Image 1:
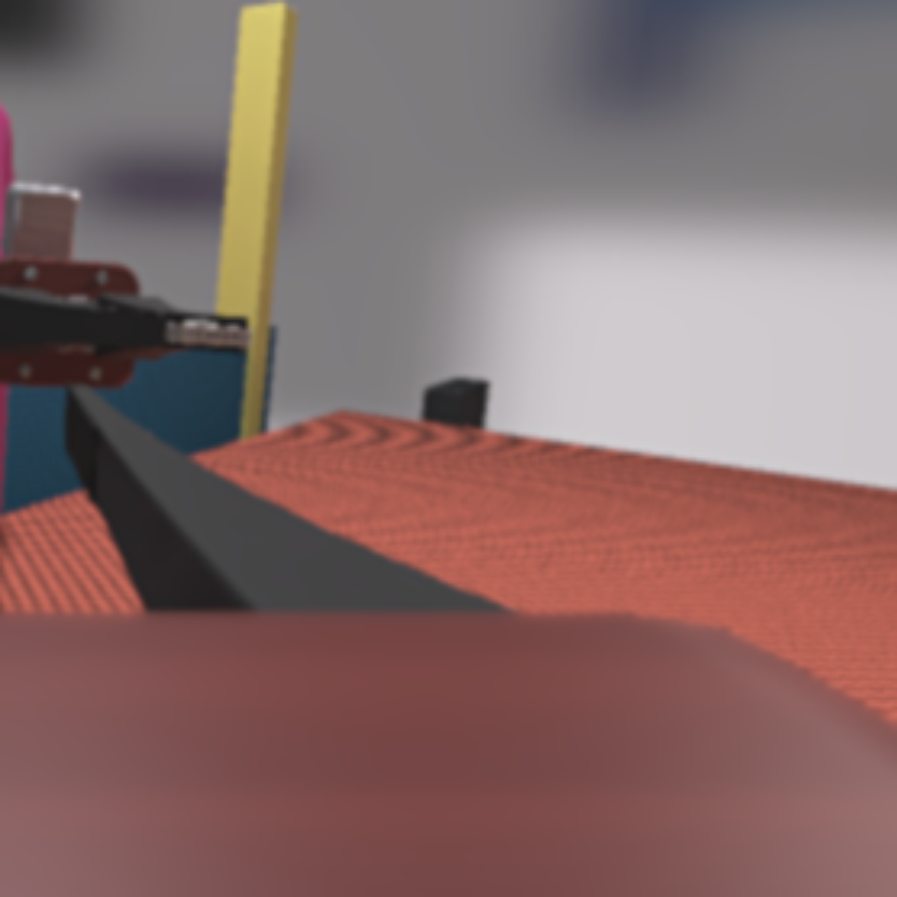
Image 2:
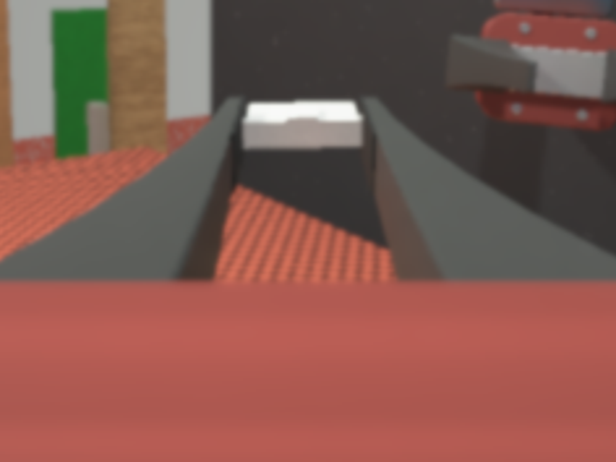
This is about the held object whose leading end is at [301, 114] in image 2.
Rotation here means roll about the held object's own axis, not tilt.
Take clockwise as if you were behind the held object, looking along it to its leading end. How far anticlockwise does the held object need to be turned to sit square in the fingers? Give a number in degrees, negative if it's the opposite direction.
-1
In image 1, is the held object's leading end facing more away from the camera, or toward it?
Toward
